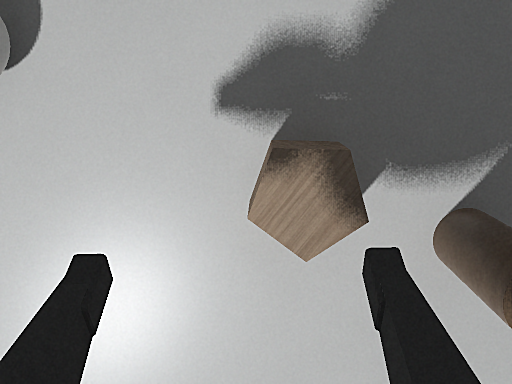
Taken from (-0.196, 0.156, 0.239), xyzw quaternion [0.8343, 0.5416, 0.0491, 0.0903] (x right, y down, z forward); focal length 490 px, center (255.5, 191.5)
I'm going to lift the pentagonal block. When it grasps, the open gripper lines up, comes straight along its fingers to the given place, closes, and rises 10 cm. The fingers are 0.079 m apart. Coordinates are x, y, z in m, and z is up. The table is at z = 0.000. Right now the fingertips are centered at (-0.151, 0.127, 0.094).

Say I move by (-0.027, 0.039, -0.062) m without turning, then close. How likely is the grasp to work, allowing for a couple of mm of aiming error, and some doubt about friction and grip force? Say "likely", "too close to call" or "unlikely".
unlikely

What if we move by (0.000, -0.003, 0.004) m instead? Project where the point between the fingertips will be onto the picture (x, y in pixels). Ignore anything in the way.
(226, 272)

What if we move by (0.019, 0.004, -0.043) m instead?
(269, 264)

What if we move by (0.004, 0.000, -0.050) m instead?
(247, 231)

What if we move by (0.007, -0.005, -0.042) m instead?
(237, 246)

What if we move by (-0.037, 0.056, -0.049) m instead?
(334, 81)

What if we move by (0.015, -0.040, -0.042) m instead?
(167, 297)

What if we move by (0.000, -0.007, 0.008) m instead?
(212, 283)
